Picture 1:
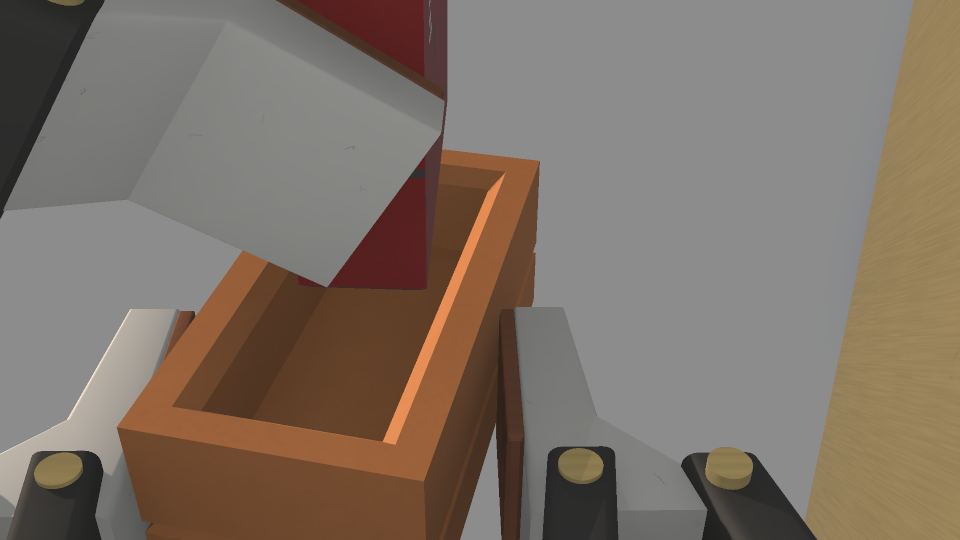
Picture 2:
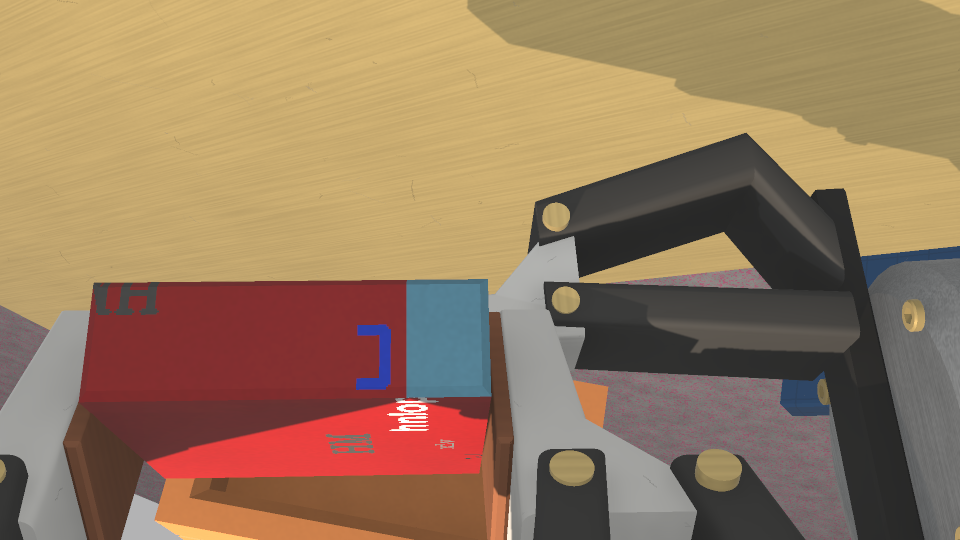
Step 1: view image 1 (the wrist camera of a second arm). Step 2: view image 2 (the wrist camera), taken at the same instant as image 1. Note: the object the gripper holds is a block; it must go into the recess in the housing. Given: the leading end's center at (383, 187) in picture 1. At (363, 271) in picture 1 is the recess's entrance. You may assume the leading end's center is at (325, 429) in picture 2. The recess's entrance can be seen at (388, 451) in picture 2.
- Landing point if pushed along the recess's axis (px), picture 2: (329, 440)
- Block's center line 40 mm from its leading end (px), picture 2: (288, 336)
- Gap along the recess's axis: 6 mm
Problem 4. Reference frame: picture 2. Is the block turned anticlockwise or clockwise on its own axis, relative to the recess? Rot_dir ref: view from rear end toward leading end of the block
Anticlockwise
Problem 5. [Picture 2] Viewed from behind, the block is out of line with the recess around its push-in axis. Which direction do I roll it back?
Clockwise
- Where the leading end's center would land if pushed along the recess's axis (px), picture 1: (385, 231)
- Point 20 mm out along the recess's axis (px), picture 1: (353, 123)
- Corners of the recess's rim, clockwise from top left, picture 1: (351, 160), (488, 177), (381, 427), (198, 396)
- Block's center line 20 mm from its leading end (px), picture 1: (377, 34)
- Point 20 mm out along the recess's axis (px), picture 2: (382, 417)
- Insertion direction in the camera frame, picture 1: [-0.01, 0.81, 0.59]
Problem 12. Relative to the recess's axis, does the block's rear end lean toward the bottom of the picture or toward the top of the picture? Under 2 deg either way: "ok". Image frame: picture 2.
ok
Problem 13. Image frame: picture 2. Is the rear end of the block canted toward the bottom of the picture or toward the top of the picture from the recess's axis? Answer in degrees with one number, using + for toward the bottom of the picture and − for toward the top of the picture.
-1
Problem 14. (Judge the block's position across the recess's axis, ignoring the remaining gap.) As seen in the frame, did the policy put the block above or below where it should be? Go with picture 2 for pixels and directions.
Above
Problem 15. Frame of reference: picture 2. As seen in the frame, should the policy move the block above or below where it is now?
Below
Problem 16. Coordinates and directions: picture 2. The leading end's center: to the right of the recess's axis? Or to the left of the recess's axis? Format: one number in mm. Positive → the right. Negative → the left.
-9
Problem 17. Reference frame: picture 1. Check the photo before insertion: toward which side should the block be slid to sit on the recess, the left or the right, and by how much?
The left, 3 mm
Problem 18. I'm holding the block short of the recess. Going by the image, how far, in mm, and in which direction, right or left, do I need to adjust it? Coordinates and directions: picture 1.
3 mm, left
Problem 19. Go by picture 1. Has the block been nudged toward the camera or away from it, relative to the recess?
Away from it
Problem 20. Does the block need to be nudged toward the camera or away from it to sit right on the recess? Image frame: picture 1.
Toward it
